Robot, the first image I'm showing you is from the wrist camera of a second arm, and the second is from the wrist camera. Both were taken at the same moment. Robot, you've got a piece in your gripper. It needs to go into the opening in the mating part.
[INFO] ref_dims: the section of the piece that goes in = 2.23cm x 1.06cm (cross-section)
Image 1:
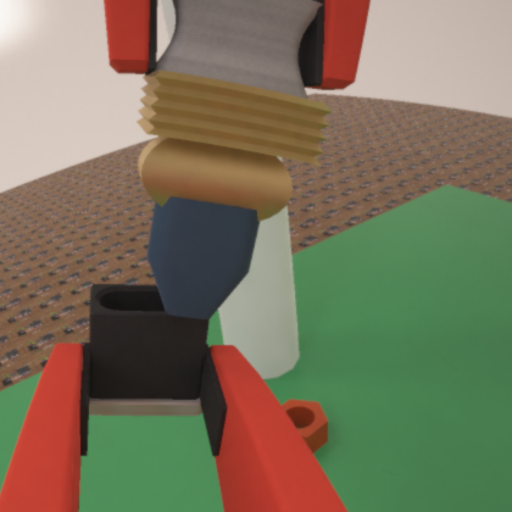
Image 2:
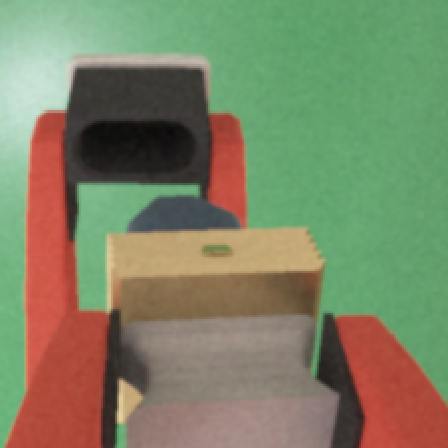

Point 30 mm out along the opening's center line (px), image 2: (133, 228)
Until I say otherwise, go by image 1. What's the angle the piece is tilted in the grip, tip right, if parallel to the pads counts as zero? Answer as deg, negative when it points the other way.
-6
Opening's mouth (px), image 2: (136, 149)
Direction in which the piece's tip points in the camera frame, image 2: [-0.08, -0.59, 0.80]
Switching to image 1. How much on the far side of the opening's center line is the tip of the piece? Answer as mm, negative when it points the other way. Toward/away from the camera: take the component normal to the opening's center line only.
-10.4
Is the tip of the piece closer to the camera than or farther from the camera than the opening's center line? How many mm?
10.4 mm closer
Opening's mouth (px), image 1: (148, 298)
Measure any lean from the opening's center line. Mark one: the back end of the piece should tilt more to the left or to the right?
left
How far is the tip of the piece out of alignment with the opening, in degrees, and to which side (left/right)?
6 degrees, left
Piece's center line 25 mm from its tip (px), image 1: (209, 203)
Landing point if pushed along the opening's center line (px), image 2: (175, 200)
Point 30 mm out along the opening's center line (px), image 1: (154, 175)
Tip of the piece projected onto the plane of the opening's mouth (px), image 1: (187, 321)
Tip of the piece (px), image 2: (176, 206)
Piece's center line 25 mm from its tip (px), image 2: (194, 268)
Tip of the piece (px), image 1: (188, 313)
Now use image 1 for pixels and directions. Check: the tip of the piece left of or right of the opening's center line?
Right
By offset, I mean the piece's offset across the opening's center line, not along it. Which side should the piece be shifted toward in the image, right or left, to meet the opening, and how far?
Left, 9.5 mm
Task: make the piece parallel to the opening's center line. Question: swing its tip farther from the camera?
Yes
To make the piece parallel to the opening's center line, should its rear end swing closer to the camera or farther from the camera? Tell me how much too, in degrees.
5 degrees closer
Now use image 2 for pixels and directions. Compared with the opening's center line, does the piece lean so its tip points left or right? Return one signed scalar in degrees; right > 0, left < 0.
-6
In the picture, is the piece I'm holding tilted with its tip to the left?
Yes
